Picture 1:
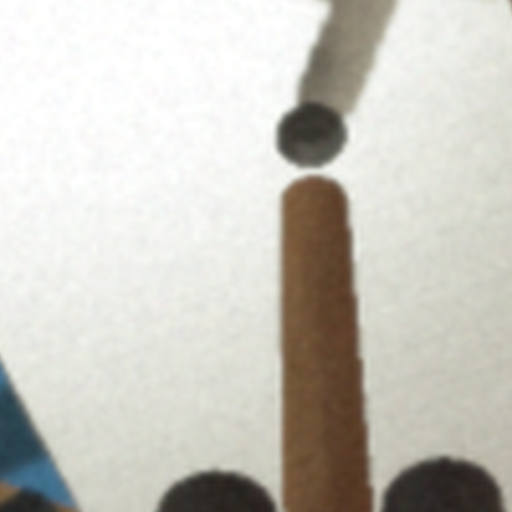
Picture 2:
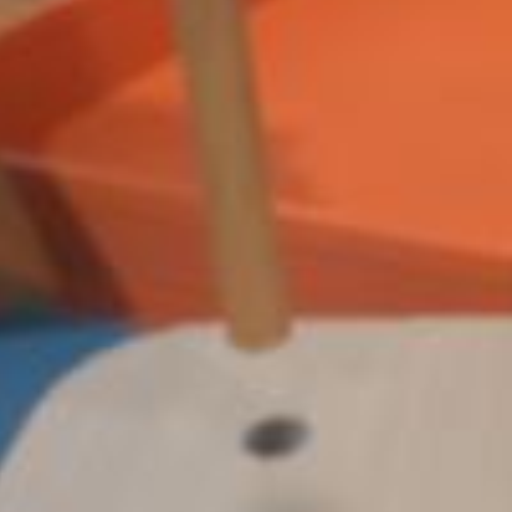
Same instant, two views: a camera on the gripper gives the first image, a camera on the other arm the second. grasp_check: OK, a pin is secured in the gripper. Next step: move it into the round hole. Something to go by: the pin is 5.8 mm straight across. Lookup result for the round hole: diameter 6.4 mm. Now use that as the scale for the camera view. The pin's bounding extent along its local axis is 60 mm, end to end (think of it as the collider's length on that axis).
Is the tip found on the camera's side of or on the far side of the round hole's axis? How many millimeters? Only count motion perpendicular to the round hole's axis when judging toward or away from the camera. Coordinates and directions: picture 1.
0.0 mm

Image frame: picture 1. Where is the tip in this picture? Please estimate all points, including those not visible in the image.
(313, 205)

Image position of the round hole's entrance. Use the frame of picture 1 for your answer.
(310, 135)

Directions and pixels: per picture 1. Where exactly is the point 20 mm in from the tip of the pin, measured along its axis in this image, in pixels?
(321, 360)

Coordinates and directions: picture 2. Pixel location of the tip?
(260, 334)

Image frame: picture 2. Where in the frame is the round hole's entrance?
(276, 436)

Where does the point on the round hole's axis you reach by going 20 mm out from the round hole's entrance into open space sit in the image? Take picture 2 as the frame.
(245, 244)

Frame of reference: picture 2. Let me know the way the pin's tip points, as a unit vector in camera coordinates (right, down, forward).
[0.06, 0.91, 0.41]

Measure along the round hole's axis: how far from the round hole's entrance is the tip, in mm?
10.9 mm

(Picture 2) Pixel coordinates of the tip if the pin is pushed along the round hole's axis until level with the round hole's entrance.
(276, 436)

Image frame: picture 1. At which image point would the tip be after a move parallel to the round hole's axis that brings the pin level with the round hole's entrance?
(310, 135)
